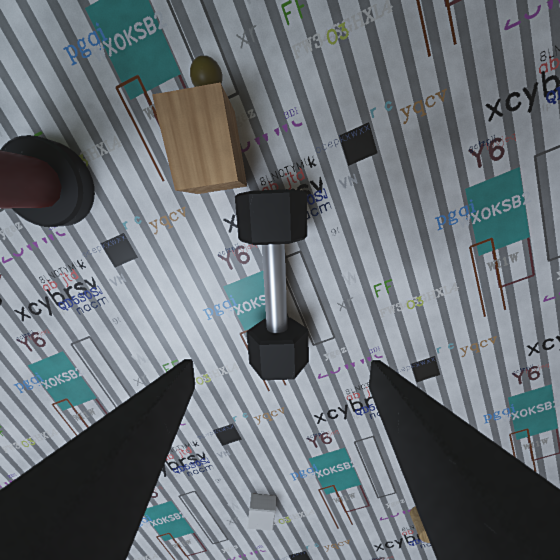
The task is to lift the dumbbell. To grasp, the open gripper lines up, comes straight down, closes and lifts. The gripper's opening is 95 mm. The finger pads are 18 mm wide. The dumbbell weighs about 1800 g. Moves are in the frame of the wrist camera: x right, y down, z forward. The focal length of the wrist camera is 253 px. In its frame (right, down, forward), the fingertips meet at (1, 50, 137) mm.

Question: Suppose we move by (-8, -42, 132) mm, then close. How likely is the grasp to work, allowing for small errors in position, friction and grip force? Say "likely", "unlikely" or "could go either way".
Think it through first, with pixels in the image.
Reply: Open fingertips: (229, 288) and (318, 288)
Their height above the table: 40 mm
Way in: clear.
The fingers overlap it by 3 mm from their tips.
They meet a corner or a slope.
That's too steep for friction to hold.
Answer: unlikely

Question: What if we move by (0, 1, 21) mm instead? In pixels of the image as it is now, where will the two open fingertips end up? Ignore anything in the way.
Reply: (206, 361) and (358, 362)

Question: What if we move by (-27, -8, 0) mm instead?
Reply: (144, 357) and (320, 357)

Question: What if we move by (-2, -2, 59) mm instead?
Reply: (217, 342) and (340, 342)

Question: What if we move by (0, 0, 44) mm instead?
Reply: (215, 350) and (348, 350)

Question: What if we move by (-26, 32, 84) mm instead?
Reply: (197, 374) and (305, 375)

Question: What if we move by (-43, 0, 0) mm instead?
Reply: (115, 372) and (290, 373)

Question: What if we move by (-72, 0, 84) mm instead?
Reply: (144, 337) and (252, 337)

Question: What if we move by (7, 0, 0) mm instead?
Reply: (206, 372) and (382, 373)
